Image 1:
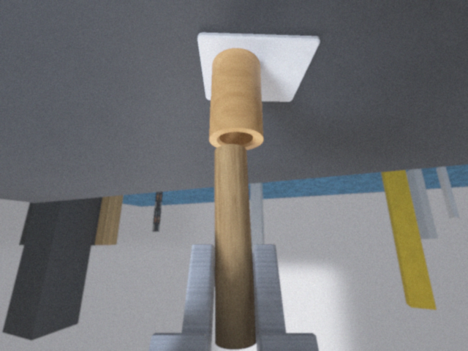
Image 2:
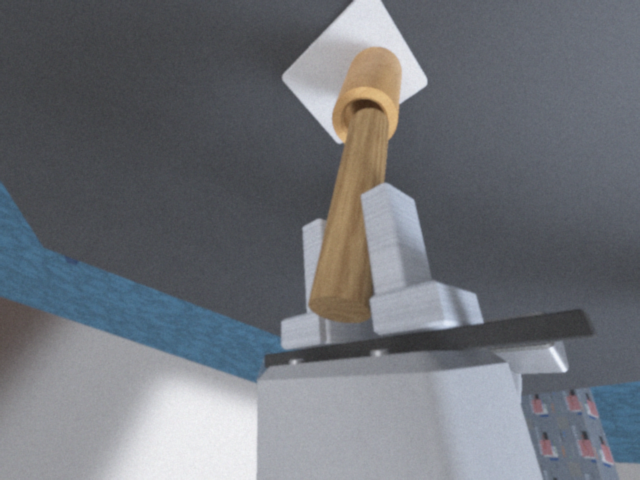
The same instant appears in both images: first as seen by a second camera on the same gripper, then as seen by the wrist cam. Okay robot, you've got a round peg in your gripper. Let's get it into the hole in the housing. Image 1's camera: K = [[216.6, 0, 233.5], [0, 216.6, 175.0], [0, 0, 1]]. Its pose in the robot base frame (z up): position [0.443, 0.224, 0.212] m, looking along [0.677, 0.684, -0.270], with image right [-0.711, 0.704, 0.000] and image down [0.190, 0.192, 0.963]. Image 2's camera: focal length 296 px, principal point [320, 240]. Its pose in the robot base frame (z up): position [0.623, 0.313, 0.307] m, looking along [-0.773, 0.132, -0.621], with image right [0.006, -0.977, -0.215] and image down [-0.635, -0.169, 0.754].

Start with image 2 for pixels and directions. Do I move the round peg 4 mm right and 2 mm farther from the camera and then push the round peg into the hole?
No. That move goes the wrong way. Swing the round peg's rear end 3.7° closer to the camera, pivoting on its leading end. Shift the round peg 4 mm left and 2 mm farther from the camera. Then guide it straight in.
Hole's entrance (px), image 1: [236, 140]
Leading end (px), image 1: [230, 151]
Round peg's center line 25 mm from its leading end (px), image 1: [231, 187]
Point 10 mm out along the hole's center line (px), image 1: [236, 154]
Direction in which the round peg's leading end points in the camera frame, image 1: [-0.03, -0.94, 0.33]
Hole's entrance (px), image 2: [363, 121]
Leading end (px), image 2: [369, 127]
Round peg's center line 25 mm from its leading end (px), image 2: [364, 156]
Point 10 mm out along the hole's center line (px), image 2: [361, 130]
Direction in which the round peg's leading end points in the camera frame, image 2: [0.19, -0.80, 0.57]
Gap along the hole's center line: 9 mm
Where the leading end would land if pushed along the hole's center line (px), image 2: [370, 119]
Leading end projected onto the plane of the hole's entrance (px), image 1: [230, 139]
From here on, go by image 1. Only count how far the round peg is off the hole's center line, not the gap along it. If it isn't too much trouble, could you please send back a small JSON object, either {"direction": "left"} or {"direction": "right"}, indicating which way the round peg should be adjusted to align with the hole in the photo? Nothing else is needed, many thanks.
{"direction": "right"}
